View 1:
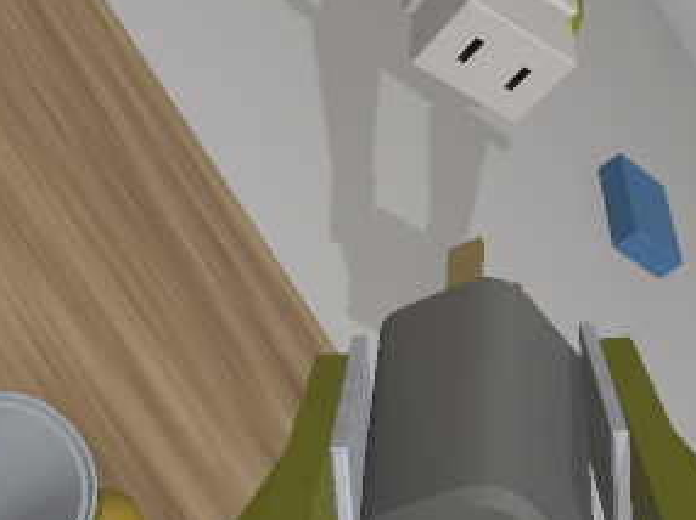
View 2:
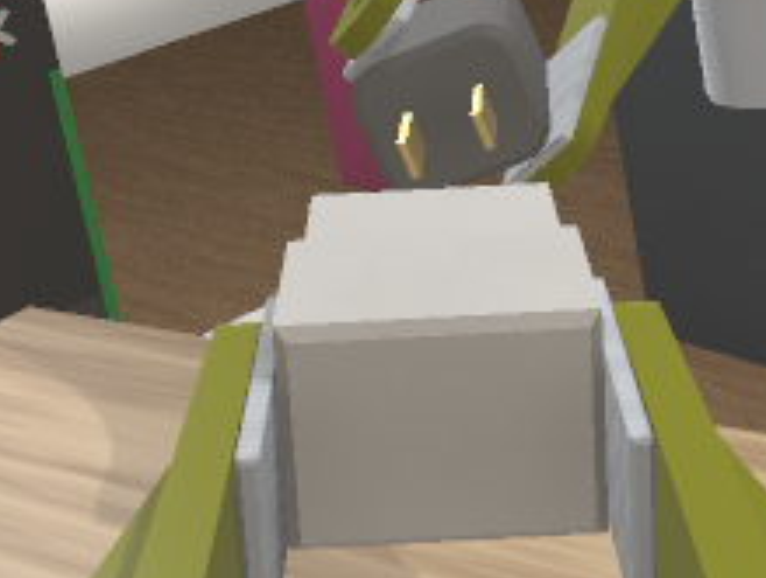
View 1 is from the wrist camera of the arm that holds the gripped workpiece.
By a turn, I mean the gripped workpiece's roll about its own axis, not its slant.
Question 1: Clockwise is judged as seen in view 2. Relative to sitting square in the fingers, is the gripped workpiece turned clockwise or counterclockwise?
clockwise
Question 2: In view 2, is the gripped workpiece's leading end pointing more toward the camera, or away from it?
toward
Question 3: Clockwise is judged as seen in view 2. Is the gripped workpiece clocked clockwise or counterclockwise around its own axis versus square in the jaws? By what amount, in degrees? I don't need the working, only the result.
clockwise, 30.0°
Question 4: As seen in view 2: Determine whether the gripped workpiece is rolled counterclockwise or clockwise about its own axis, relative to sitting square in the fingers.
clockwise
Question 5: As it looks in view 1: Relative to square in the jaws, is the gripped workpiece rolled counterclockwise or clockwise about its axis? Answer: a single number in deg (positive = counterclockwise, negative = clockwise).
+30.0
